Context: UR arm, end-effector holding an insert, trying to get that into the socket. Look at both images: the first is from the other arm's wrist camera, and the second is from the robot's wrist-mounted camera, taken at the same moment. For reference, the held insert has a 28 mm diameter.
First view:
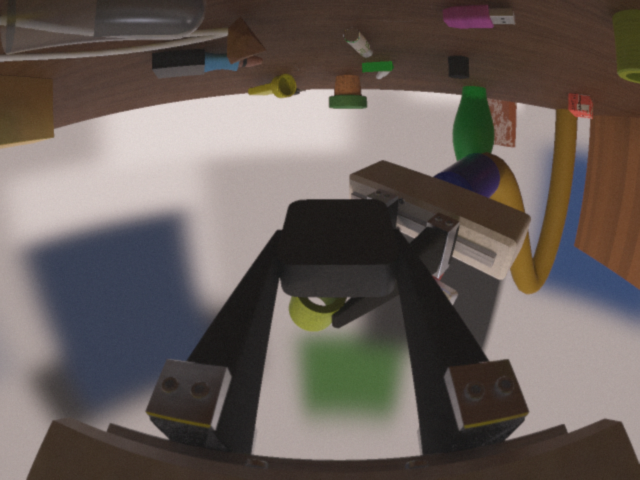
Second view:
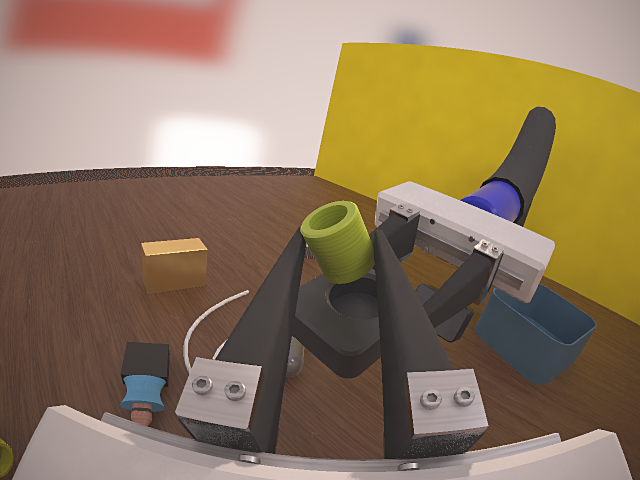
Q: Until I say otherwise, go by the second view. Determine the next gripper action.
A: Swing the insert's tail end 22 degrees right and 3 degrees farther from the camera, pivoting on its leading end. Move the insert 6.6 mm right and 5.8 mm closer to the camera. Then slide it straight in.
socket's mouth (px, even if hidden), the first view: [338, 267]
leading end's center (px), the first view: [322, 288]
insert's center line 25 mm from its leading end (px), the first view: [312, 307]
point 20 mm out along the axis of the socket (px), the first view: [338, 295]
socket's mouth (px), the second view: [360, 293]
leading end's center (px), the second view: [349, 263]
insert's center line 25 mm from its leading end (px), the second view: [330, 223]
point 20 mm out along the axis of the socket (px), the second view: [363, 262]
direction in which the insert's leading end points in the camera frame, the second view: [0.38, 0.79, 0.48]
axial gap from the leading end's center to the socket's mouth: 14.5 mm
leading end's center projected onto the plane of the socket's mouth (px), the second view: [348, 285]
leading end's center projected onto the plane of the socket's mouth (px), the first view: [321, 267]
